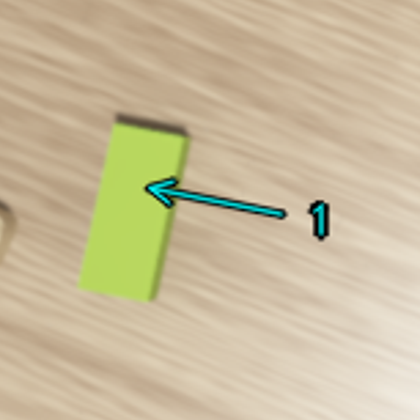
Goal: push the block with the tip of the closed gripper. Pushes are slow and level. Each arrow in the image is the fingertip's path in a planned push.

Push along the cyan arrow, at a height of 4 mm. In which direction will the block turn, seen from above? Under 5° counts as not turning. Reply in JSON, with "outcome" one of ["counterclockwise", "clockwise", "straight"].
{"outcome": "counterclockwise"}
